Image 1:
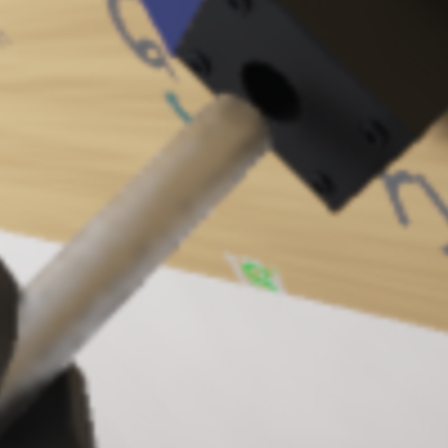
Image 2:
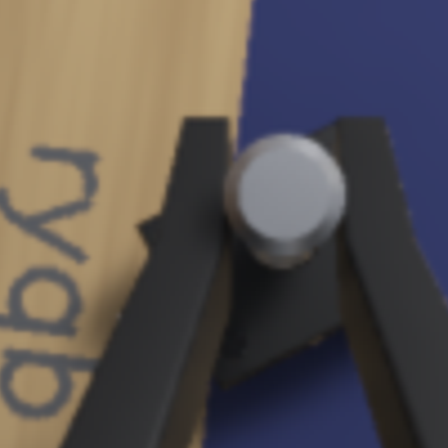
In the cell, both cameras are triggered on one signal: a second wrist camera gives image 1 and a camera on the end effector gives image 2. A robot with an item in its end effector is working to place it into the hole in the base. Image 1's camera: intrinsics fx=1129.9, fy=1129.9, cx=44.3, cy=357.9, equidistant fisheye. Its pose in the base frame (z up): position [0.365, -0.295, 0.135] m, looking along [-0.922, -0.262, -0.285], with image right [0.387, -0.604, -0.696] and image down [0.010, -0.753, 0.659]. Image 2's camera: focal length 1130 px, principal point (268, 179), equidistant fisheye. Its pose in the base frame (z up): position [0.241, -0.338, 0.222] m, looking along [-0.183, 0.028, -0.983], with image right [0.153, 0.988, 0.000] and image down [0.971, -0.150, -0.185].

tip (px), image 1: (244, 120)
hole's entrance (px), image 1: (270, 92)
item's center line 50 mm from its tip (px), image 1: (42, 328)
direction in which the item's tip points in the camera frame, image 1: [0.65, -0.68, 0.36]
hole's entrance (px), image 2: (284, 234)
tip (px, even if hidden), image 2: (283, 231)
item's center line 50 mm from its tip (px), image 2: (283, 210)
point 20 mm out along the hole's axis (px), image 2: (286, 216)
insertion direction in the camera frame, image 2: [0.00, 0.19, 0.98]
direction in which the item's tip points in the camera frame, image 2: [0.01, 0.10, 1.00]
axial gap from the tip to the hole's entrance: 7.7 mm
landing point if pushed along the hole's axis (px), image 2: (282, 238)
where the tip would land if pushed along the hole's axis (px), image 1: (273, 94)

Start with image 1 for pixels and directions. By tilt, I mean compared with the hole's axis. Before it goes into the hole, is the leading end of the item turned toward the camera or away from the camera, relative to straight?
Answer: away

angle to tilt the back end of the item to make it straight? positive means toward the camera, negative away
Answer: -4°
